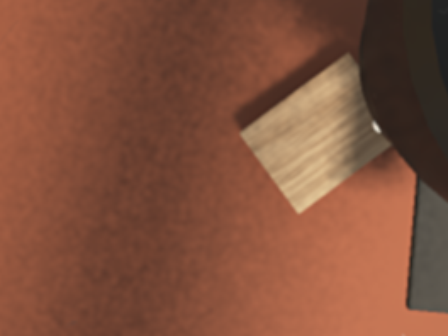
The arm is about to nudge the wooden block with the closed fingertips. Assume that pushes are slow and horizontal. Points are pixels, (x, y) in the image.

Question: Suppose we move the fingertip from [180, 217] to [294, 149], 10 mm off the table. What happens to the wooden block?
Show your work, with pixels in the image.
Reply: In the image, it goes mostly right.
The center of mass is at [322, 132].
The push's line passes through the center of mass.
Pushing right, through the center of mass, slides it with almost no turn.
Answer: It slides along with almost no turn.
